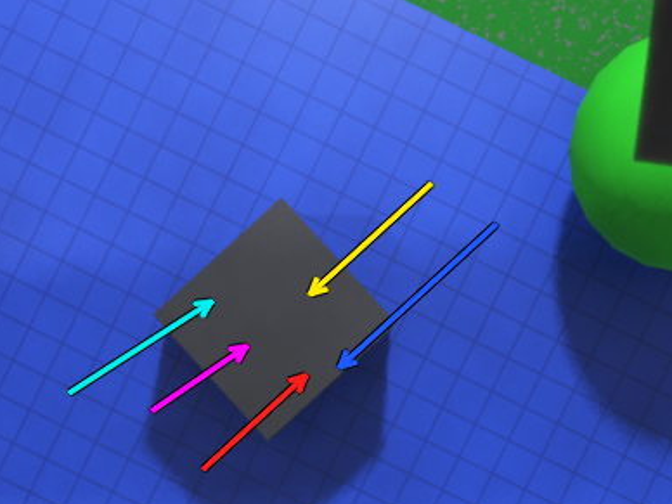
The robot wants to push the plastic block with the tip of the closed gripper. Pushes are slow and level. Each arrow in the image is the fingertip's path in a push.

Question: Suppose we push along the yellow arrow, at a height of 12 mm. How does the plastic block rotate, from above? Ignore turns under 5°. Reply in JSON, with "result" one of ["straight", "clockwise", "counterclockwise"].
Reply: {"result": "straight"}
